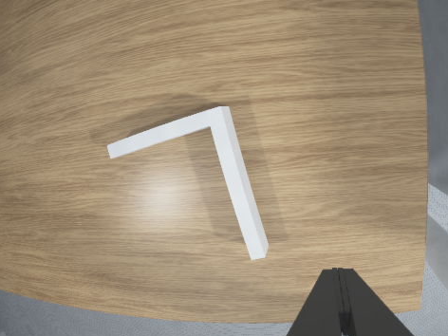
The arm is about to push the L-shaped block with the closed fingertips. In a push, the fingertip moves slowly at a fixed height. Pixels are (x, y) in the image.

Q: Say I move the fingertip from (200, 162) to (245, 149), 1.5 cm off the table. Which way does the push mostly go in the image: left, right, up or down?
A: right

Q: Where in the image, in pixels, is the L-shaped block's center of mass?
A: (202, 161)

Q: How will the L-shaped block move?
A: It slides along with almost no turn.
